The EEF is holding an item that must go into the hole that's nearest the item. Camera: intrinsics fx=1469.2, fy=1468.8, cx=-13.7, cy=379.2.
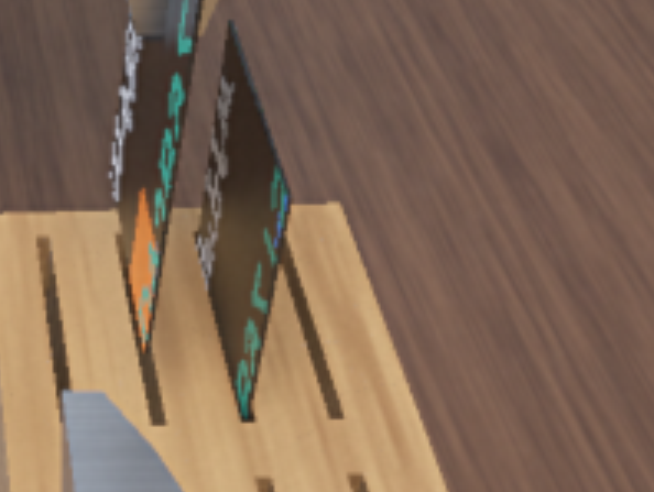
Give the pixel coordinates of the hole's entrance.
(138, 322)
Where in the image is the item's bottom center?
(128, 258)
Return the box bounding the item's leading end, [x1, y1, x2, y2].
[111, 178, 148, 349]
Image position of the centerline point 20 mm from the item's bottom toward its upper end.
(139, 171)
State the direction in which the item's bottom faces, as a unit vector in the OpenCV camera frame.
[-0.04, 0.72, 0.69]
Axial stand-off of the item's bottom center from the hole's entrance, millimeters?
16.9 mm
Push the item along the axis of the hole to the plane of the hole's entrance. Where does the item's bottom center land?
(121, 323)
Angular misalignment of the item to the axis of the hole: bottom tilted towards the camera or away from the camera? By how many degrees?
1° towards
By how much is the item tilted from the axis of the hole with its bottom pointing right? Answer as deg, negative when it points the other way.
-1
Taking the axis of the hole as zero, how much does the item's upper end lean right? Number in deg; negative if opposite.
1
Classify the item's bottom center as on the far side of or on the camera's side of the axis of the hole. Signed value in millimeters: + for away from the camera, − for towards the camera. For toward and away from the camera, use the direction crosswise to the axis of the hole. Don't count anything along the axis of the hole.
-0.8
